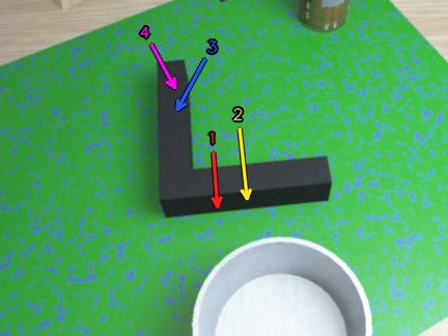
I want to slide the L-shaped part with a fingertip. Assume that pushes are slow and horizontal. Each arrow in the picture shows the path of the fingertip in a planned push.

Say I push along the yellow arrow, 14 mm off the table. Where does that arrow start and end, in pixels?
From (239, 129) to (247, 198)

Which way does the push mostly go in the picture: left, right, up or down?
down

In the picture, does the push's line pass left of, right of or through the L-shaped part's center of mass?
Right of it

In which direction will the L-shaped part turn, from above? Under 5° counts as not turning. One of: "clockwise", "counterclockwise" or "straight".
clockwise
